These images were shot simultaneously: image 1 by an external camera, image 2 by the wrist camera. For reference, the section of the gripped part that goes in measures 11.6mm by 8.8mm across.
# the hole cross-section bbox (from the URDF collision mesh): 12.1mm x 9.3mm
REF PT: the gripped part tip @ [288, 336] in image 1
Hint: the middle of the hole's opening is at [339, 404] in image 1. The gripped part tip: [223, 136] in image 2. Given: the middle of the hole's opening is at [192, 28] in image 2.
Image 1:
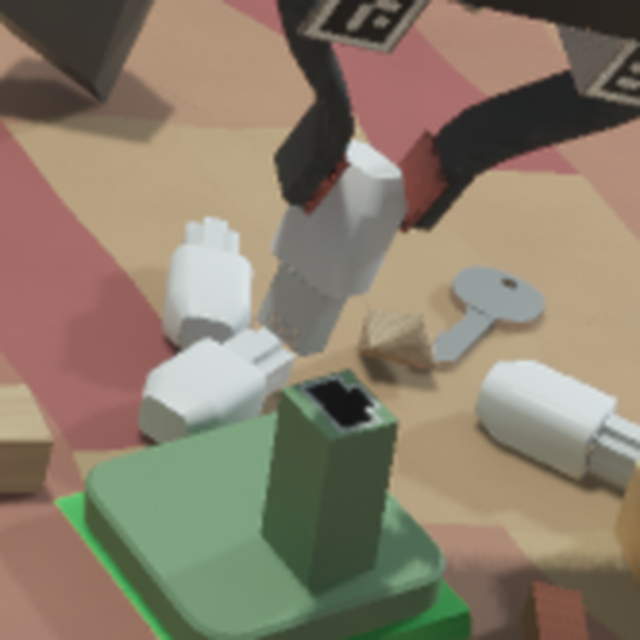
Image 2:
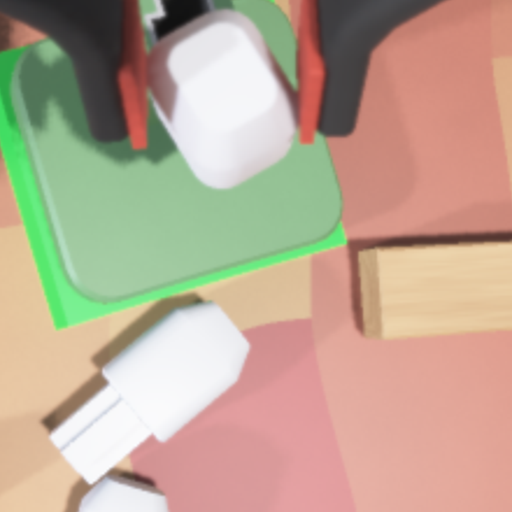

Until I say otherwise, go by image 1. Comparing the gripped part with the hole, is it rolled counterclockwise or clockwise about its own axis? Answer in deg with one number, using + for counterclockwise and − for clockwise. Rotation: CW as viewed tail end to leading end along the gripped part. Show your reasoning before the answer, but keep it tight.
Across its leading end, its midline runs from [265, 317] to [311, 355]
Matched to the hole, that would run from [271, 316] to [306, 356]
So it's rolled about 14° counterclockwise
Final answer: 14
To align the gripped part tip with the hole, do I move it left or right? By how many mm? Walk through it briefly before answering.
Leading end at [288, 336], hole at [339, 404]
Gap along the axis ≈ 1.7 mm
Pushed straight in, it lands at [287, 344]
Its miss has a component of 60.6 px left
Scale that way ≈ 5.72 px/mm
Offset = 60.6 / 5.72 = 10.6 mm
Final answer: Right, 10.6 mm
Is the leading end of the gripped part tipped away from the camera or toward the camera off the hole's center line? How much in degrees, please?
Toward, 8 deg
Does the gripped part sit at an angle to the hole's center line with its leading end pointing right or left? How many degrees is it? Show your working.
Leading end at [288, 336]
30 mm back along its center line: [349, 201]
If it were straight, that would be at [307, 201]
The difference has a component of 41.5 px right
At about 5.77 px/mm, that's 41.5 / 5.77 = 7.2 mm
Its tail end leans asin(7.2 / 30) = 14° that way, so its leading end points left
Final answer: Left, 14 deg
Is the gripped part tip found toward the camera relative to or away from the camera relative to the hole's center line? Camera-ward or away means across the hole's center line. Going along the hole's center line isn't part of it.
Away
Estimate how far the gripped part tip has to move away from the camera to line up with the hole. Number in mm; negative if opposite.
-14.1
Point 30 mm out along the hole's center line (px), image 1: [360, 267]
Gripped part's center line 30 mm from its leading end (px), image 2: [222, 94]
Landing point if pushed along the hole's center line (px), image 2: [220, 139]
